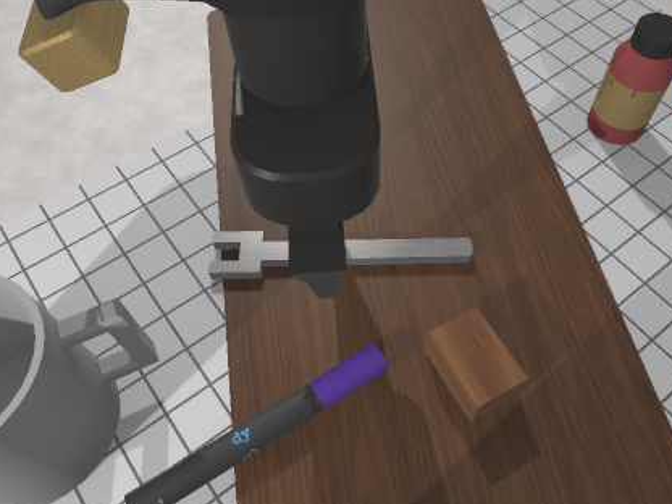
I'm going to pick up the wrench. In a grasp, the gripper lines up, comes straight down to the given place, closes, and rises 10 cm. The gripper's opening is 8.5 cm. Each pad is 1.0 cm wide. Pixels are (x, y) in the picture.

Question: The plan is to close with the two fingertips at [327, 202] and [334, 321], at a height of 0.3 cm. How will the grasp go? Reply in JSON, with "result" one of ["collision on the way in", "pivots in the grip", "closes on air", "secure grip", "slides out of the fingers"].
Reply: {"result": "secure grip"}
